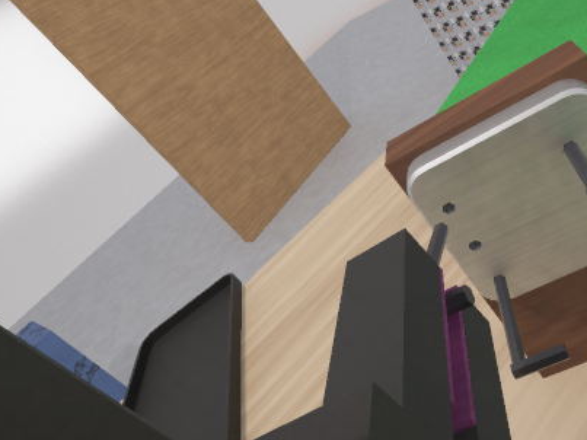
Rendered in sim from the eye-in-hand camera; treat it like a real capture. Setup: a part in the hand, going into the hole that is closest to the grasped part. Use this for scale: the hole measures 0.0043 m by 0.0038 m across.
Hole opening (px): (449, 208)
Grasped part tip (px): (441, 228)
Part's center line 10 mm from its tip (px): (435, 247)
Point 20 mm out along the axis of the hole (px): (454, 254)
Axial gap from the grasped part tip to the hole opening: 0.0117 m
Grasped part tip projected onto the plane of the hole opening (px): (439, 203)
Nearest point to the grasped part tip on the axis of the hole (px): (452, 233)
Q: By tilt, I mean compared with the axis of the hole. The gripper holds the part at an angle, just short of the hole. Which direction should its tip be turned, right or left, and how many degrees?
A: Left, 11.0 degrees
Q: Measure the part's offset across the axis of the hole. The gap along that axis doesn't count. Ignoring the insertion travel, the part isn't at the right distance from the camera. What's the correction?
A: Move it farther from the camera.
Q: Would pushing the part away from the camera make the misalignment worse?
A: No
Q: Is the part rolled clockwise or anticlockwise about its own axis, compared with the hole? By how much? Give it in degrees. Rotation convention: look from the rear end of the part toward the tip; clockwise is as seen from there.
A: Can't tell exactly from this view: somewhere between 19.0° clockwise and 12.0° anticlockwise. I'd look again from closer, or from another side.
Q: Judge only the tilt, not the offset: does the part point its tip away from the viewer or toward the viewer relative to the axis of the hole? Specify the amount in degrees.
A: Away, 10.1°
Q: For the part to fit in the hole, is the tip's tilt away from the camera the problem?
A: Yes
